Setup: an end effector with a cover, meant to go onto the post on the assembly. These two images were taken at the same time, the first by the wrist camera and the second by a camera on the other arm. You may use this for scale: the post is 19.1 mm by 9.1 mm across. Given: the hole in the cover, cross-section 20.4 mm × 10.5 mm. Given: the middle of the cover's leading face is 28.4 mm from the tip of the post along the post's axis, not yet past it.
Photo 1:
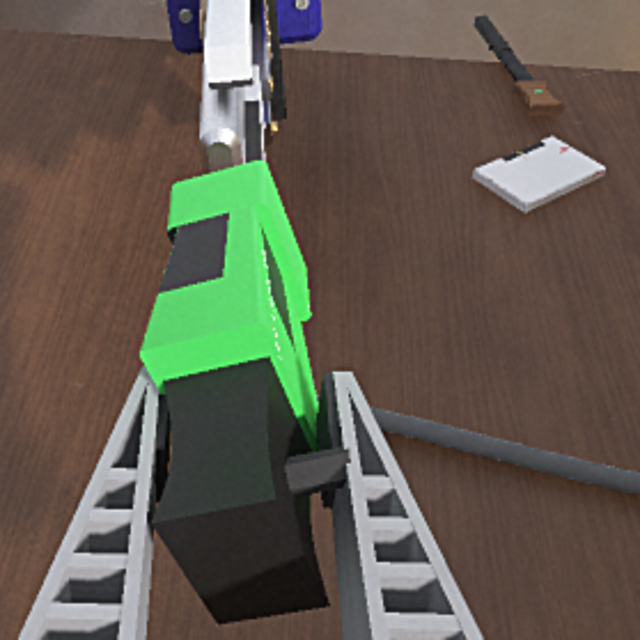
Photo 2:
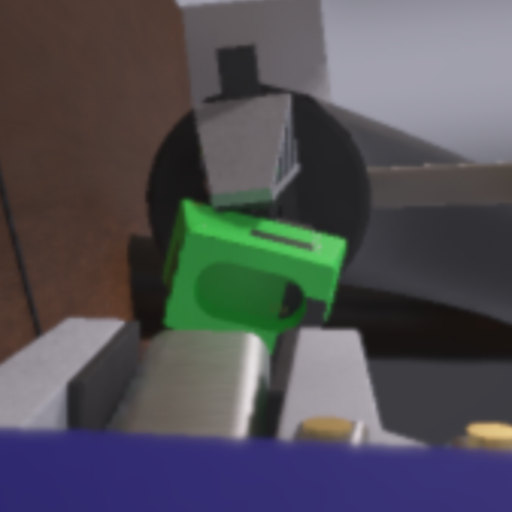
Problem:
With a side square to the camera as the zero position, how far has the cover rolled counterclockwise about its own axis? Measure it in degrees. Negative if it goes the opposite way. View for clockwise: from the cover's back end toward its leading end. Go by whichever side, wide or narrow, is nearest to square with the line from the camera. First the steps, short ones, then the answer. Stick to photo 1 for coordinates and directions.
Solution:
Across its leading end, its midline runs from (195, 240) to (286, 216)
Square to the camera, that would run from (193, 229) to (288, 228)
So it's rolled about 18° counterclockwise
Final answer: 18
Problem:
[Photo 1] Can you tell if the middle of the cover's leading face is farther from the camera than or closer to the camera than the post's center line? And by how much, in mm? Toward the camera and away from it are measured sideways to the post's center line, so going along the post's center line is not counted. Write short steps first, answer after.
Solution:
Photo 1: leading end at (240, 229), post at (222, 170)
Photo 2: leading end at (250, 297), post at (208, 357)
Let g be the gap along the axis, d the offset away from photo 1's camera, and s the offset to the right in photo 1
s ≈ 3.8 mm
In photo 1 it looks 10.9 mm out along the axis: 0.57 g + 0.82 d - 0.01 s = 10.9
In photo 2 it looks 4.7 mm across the axis (right is positive): -0.95 d - 0.32 s = 4.7
Solving: g = 28.1 mm, d = -6.2 mm
Final answer: Closer, 6.2 mm
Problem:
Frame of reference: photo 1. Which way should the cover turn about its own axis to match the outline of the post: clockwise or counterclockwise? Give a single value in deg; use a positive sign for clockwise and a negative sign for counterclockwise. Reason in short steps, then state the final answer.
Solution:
Across its leading end, its midline runs from (195, 240) to (286, 216)
Matched to the post, that would run from (193, 233) to (288, 224)
So it's rolled about 12° counterclockwise
Final answer: 12
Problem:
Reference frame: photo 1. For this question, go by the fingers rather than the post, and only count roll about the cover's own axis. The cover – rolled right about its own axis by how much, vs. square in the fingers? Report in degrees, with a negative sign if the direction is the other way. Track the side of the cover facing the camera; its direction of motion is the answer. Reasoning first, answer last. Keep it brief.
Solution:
Across its leading end, its midline runs from (195, 240) to (286, 216)
Square in the fingers, that would run from (193, 227) to (288, 230)
So it's rolled about 21° left
Final answer: -21
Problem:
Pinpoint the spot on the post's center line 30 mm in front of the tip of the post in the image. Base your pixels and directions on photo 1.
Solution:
(220, 259)
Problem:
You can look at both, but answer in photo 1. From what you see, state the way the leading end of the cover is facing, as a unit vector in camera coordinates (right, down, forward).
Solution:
[0.02, -0.59, 0.81]
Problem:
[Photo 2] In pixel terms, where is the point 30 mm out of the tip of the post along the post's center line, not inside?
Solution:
(217, 319)
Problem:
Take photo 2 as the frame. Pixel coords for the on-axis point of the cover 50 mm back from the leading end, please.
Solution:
(254, 257)
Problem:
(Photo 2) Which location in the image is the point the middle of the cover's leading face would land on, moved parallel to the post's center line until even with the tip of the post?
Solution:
(246, 329)
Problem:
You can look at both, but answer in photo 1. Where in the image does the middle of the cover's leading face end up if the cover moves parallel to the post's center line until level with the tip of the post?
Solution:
(239, 146)
